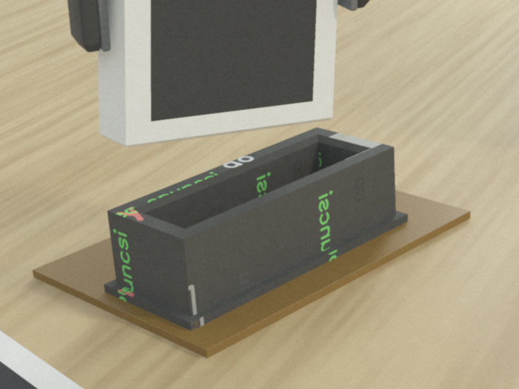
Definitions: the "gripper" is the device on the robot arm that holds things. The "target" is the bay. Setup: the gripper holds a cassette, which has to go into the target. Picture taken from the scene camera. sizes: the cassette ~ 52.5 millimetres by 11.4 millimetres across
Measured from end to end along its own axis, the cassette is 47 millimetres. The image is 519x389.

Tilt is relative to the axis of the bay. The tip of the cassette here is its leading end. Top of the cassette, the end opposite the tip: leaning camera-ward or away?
Away
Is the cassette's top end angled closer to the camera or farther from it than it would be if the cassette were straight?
It's angled farther from the camera.
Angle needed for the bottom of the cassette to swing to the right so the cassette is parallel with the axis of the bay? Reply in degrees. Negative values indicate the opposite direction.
5.7
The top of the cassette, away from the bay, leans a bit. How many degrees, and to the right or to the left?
5.7° to the right
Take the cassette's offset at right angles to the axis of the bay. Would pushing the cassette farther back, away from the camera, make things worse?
No
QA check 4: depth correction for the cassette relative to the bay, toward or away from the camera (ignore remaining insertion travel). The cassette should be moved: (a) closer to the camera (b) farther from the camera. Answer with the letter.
b
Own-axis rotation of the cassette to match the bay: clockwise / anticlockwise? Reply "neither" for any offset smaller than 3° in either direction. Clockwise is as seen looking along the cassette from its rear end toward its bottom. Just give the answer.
Anticlockwise
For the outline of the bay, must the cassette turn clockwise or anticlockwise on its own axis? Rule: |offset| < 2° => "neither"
Anticlockwise
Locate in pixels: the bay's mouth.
(257, 177)
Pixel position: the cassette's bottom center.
(220, 128)
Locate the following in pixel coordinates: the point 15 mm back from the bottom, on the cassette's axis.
(221, 59)
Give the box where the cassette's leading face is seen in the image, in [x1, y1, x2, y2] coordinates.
[104, 111, 327, 147]
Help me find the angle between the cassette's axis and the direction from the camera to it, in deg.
76.5
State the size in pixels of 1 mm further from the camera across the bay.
1.6
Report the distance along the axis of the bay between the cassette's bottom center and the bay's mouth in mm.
14.1 mm
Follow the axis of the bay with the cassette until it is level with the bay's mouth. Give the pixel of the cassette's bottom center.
(225, 188)
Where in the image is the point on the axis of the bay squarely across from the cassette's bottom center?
(252, 117)
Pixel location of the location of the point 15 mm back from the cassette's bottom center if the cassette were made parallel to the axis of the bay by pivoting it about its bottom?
(214, 61)
